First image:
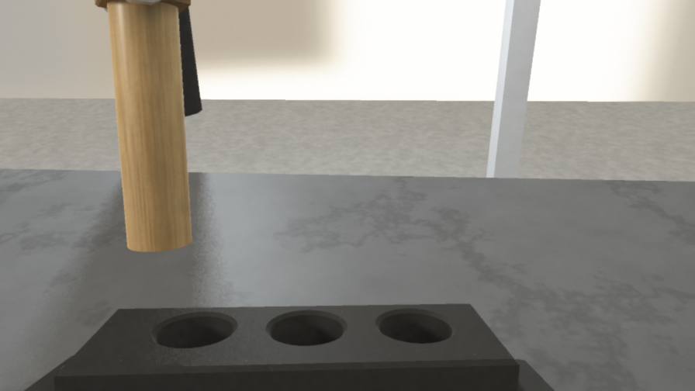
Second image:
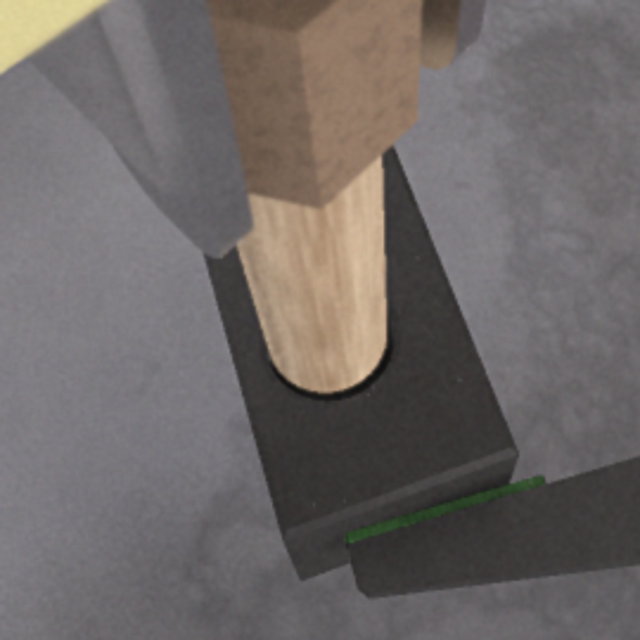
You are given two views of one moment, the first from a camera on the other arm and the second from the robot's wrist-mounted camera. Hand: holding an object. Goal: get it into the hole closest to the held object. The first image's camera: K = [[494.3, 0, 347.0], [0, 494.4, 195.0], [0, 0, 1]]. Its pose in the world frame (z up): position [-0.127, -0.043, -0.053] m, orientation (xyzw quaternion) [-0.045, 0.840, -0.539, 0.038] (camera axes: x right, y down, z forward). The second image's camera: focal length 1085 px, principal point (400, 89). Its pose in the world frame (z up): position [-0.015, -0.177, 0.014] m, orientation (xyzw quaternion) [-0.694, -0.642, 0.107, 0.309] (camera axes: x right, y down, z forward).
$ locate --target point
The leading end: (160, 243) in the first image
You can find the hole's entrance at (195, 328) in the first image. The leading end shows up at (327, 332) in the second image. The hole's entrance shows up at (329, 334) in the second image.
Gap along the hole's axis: 22 mm
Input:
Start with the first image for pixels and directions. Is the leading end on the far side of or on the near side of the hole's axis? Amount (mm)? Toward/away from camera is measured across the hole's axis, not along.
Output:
Far side, 4 mm
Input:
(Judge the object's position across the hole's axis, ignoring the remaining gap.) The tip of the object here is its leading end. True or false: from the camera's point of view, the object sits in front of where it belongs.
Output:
False
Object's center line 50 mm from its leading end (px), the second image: (295, 139)
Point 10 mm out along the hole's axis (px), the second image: (325, 309)
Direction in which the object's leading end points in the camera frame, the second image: [0.00, 0.54, 0.84]
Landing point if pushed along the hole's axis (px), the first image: (164, 326)
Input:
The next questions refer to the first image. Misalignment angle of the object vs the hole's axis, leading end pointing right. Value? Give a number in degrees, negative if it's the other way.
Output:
+1
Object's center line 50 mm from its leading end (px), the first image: (145, 37)
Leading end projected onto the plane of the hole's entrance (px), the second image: (335, 388)
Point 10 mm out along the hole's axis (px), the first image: (193, 291)
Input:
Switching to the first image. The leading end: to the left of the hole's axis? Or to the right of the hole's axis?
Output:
Left
